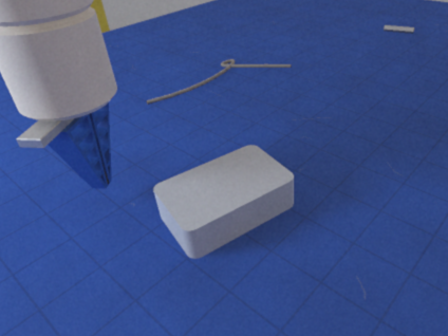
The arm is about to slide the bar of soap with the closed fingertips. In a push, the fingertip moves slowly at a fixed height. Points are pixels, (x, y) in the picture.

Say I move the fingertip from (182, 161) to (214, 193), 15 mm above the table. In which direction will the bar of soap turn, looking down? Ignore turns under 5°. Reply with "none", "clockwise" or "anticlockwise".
anticlockwise
